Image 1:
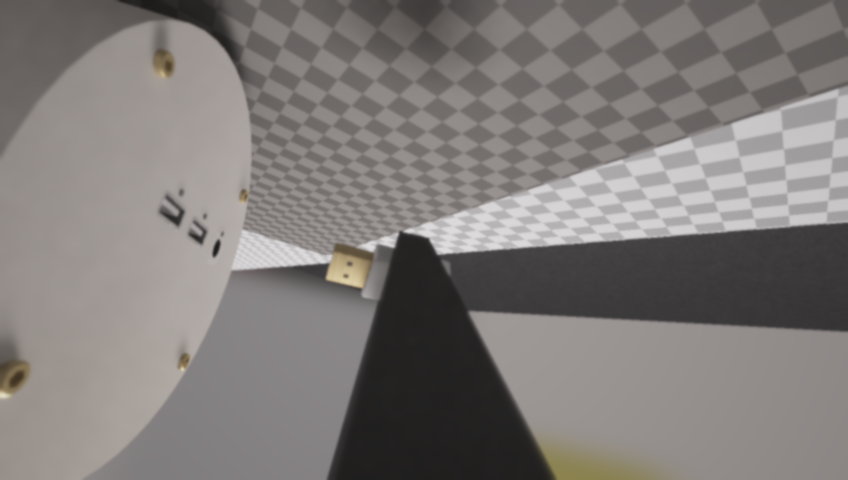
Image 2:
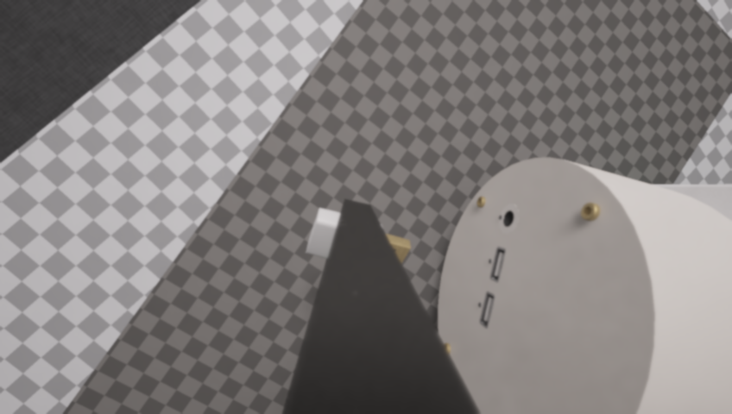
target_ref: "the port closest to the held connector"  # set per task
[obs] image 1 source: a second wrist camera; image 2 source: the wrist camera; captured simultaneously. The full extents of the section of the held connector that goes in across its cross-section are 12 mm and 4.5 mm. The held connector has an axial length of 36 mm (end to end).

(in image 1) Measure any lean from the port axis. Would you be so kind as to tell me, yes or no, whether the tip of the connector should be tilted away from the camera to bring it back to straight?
Yes
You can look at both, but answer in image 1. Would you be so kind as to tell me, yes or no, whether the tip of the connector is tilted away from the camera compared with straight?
No
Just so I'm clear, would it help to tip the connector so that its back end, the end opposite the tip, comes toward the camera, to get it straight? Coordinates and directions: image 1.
Yes
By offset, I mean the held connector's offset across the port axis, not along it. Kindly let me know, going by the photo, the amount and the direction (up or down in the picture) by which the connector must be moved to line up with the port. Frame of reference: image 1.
Down, 0.6 mm
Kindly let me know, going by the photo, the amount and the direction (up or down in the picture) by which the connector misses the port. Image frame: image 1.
Up, 0.6 mm
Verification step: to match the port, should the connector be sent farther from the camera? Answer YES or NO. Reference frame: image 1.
YES
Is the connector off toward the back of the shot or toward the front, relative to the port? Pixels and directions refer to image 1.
Toward the front
